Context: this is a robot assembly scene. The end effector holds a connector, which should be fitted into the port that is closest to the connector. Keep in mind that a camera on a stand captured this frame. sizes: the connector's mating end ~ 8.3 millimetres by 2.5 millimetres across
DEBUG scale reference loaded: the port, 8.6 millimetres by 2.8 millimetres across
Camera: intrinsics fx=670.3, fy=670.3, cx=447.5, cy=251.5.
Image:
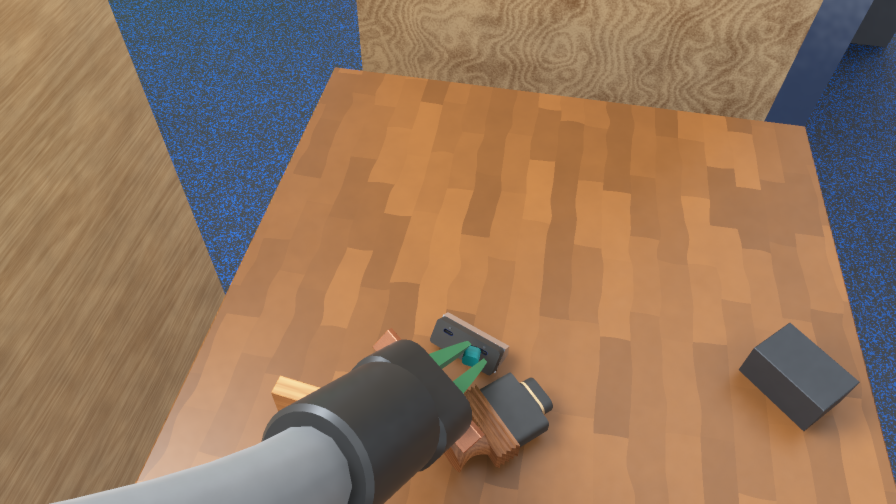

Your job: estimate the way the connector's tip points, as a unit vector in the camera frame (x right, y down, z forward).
[0.14, -0.28, 0.95]
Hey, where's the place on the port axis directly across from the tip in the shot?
(480, 352)
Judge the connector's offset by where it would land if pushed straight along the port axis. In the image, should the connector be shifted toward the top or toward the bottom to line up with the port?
Toward the bottom
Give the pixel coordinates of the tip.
(473, 347)
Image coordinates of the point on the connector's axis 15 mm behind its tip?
(471, 355)
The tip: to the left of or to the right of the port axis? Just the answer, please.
left
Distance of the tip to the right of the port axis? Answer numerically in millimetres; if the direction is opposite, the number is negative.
-6.1
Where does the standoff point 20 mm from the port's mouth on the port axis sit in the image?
(472, 358)
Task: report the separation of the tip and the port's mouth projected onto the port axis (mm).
3.9
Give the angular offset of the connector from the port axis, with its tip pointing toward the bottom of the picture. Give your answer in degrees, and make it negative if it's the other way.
-7
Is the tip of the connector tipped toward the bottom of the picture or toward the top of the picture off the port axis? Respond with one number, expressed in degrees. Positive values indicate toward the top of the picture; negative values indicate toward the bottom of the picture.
+7
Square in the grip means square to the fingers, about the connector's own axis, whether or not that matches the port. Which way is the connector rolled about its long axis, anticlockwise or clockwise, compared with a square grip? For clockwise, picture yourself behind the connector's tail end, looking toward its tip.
anticlockwise
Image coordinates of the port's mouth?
(482, 351)
